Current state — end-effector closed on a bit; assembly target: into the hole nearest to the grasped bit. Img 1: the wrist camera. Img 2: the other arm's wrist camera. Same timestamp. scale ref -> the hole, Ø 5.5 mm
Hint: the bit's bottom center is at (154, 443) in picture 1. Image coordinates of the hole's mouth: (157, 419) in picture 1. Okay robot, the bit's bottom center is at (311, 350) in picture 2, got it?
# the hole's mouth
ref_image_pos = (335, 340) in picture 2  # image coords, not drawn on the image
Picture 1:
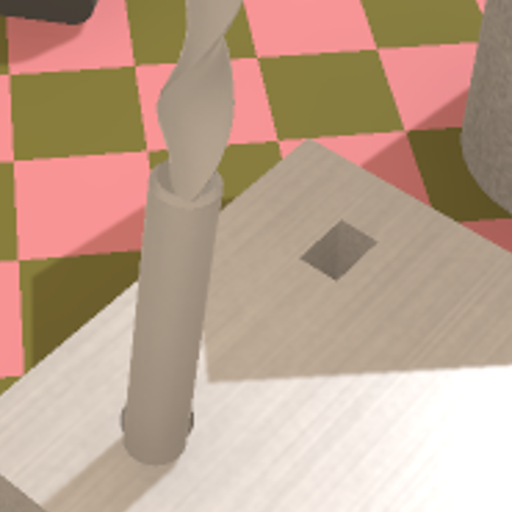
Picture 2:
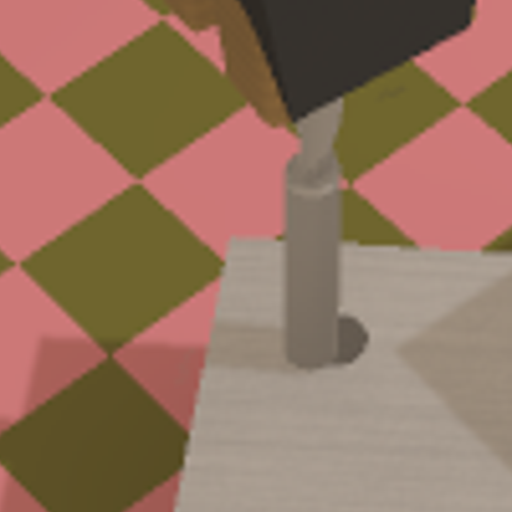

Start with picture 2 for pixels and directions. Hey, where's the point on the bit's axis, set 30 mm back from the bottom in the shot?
(312, 139)
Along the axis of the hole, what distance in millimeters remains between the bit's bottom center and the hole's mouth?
0 mm
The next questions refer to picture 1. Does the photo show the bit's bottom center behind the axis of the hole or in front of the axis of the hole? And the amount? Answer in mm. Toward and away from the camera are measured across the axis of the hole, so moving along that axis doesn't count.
in front, 2 mm
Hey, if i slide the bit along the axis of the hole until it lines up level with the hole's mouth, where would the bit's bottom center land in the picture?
(154, 446)
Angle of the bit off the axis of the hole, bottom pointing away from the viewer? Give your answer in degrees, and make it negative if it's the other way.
-3
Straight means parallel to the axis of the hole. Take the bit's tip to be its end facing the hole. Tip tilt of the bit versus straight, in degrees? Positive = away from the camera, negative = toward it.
-3°
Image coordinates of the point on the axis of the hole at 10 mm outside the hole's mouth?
(156, 332)
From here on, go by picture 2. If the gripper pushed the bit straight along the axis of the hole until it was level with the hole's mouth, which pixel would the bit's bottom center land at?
(311, 352)
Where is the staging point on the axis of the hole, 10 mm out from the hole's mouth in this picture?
(326, 269)
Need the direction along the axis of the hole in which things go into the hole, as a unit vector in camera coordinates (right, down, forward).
[0.01, 0.67, 0.74]
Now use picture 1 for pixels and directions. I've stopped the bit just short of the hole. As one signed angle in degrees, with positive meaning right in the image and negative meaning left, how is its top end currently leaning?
5°
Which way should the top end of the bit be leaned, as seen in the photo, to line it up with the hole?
Left
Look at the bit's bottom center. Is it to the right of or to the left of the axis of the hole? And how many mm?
0 mm
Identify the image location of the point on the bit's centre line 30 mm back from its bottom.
(193, 125)
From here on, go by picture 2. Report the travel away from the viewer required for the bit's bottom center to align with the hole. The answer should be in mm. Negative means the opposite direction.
1
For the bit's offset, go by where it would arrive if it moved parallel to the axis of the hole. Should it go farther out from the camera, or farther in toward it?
Farther out from the camera, 1 mm.
